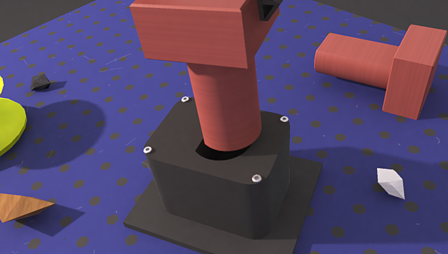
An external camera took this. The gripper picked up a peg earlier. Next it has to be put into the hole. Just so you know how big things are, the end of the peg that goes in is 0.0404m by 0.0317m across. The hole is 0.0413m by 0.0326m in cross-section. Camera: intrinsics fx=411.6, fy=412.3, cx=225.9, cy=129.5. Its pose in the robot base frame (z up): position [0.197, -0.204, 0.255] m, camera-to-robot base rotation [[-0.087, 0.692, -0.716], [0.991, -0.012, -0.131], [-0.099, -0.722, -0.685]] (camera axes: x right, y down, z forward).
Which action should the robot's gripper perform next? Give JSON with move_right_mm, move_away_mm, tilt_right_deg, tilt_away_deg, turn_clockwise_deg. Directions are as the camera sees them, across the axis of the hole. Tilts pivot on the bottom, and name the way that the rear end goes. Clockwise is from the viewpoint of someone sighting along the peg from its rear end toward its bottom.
{"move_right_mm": -6.1, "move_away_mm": -1.5, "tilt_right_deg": 2, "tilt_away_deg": -2, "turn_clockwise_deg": 2}
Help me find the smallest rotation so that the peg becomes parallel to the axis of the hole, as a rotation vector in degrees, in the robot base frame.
[-2, 2, 0]
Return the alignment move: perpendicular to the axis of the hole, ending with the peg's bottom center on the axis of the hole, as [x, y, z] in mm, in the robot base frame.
[2.6, -5.7, 0.0]
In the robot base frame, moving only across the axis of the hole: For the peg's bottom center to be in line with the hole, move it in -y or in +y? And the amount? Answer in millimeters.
6 mm -y
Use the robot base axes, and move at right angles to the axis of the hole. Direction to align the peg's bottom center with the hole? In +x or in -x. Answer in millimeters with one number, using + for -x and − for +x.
-3
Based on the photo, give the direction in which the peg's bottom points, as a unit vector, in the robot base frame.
[0.03, 0.03, -1.00]
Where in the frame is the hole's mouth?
(222, 137)
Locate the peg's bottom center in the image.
(230, 130)
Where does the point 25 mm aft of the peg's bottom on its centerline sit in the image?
(225, 100)
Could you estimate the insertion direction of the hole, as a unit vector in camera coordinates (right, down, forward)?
[0.10, 0.72, 0.69]
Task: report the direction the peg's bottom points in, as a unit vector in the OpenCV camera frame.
[0.13, 0.74, 0.66]
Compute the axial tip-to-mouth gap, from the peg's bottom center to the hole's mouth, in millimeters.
4
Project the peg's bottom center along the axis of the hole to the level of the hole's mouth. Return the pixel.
(231, 134)
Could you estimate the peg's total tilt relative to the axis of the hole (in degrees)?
2.5
